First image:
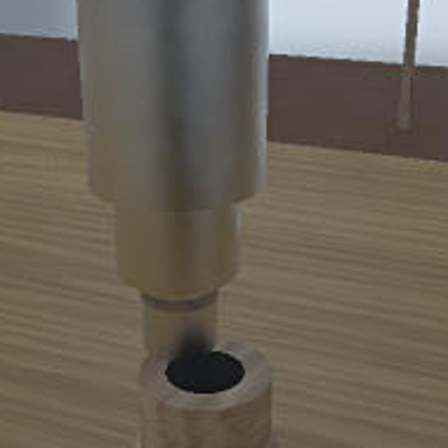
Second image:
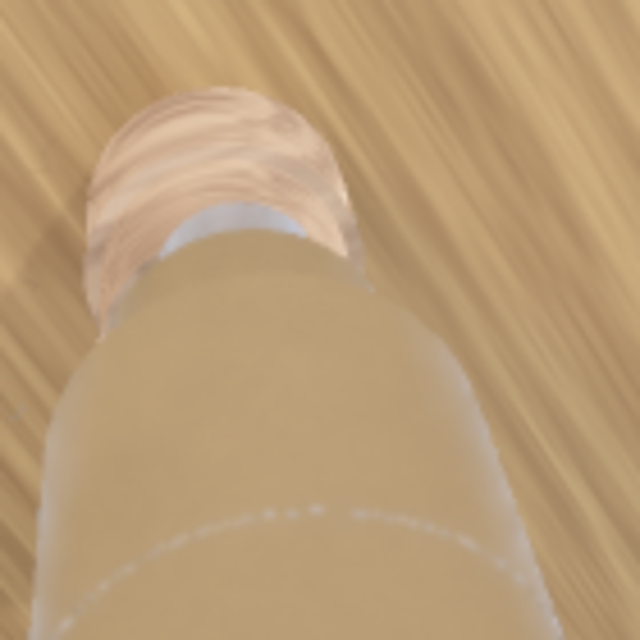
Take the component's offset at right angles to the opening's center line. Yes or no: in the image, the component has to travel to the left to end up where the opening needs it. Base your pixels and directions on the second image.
Yes
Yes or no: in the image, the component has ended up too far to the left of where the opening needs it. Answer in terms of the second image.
No
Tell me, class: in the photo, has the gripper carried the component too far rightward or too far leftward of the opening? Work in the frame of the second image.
It has carried it too far rightward.
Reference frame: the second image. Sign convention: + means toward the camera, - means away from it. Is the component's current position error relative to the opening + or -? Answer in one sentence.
The error is +.
